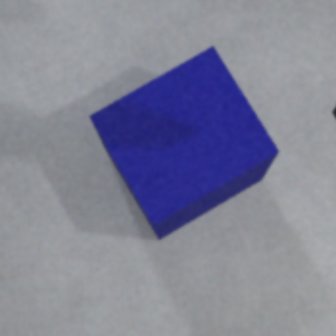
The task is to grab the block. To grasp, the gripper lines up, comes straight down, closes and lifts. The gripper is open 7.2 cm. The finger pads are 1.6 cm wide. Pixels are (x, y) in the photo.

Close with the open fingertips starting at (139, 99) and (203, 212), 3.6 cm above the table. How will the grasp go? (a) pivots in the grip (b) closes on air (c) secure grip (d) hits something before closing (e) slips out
c
